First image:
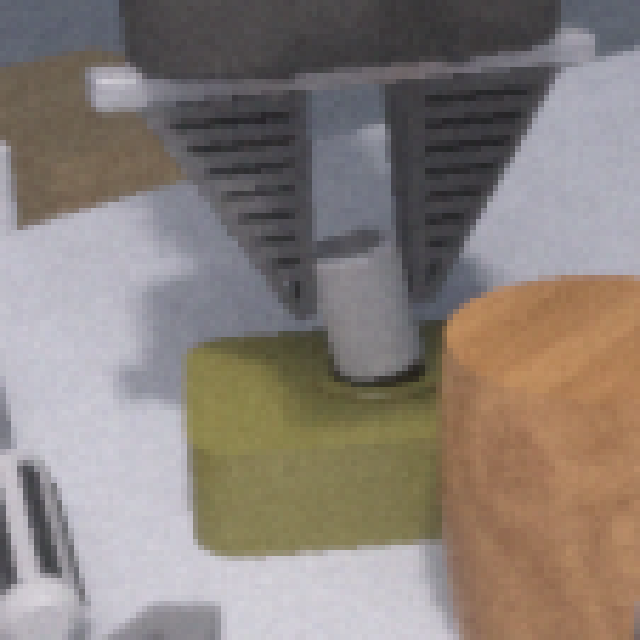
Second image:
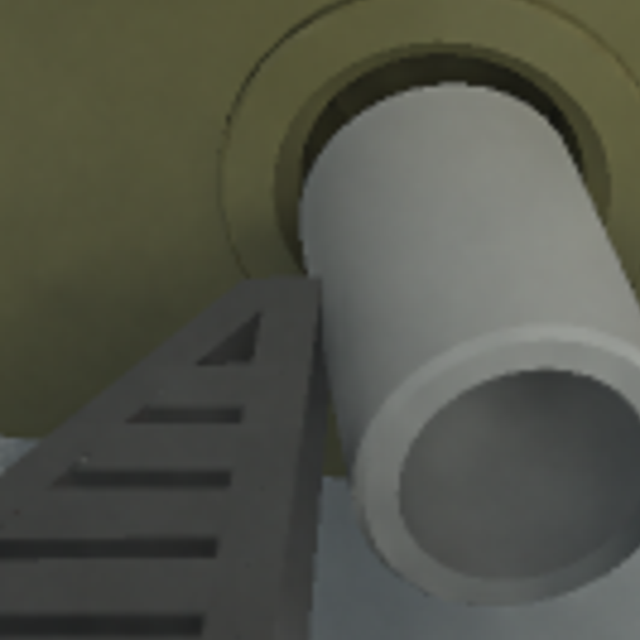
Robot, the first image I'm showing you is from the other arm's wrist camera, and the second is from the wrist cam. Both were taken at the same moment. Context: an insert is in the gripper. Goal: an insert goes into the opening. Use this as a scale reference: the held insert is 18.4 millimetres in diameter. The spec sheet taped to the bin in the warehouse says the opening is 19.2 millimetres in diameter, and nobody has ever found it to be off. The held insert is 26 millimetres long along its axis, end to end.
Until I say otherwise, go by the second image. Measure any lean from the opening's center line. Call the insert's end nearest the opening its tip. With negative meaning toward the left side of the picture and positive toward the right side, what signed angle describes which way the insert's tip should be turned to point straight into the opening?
+11°
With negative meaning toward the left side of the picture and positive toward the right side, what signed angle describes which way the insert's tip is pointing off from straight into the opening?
-11°
